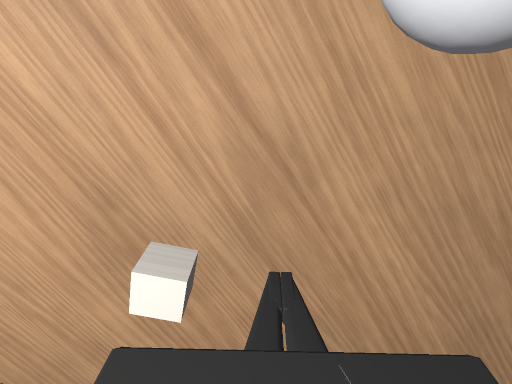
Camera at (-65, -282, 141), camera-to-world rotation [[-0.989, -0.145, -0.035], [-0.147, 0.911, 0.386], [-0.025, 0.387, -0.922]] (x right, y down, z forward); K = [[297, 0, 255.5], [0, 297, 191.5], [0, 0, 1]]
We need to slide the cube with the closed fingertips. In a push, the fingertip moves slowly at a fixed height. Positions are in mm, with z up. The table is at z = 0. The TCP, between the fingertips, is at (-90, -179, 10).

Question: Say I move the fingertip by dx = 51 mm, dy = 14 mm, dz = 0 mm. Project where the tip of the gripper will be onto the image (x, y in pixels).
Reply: (184, 285)

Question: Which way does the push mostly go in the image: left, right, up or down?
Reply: left

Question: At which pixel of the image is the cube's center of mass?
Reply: (165, 280)

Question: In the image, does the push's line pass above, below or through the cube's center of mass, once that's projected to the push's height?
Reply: Below it

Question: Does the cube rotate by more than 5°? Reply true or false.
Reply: true

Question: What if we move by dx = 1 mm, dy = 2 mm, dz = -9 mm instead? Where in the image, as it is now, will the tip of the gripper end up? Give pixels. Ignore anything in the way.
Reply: (276, 271)

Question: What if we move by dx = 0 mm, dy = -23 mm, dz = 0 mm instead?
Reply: (287, 243)
